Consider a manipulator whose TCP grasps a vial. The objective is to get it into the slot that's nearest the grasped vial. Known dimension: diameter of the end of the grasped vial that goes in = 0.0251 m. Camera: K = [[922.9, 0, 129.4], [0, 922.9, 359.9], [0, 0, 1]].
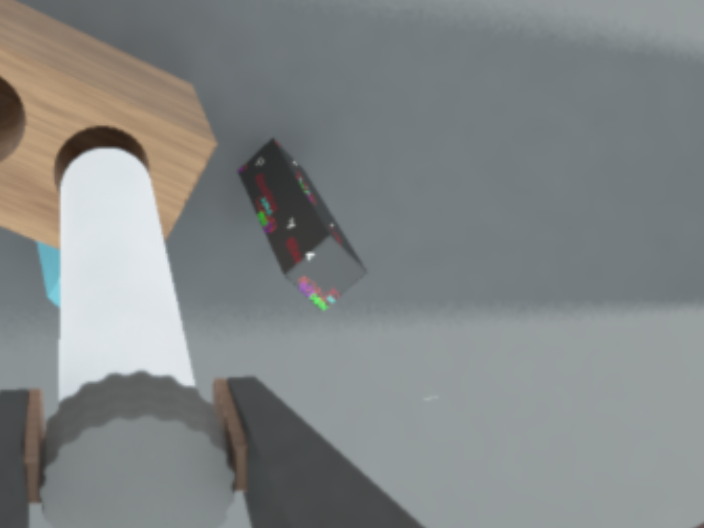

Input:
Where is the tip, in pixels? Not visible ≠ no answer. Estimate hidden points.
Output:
(106, 190)
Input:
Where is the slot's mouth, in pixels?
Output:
(101, 173)
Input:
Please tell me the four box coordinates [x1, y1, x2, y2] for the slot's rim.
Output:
[53, 125, 149, 218]
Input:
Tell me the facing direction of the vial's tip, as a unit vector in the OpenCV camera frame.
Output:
[-0.06, -0.53, 0.84]
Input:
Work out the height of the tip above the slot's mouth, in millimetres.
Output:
15.4
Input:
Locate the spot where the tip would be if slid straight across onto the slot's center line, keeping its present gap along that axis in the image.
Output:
(103, 193)
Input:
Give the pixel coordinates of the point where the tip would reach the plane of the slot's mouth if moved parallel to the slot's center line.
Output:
(104, 170)
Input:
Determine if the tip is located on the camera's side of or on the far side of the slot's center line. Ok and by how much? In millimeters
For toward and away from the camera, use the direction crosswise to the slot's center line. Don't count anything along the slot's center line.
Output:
0.6 mm to the camera's side
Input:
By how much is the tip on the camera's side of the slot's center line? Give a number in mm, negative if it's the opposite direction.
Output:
0.6
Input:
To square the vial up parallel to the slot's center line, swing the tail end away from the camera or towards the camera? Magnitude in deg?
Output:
0°
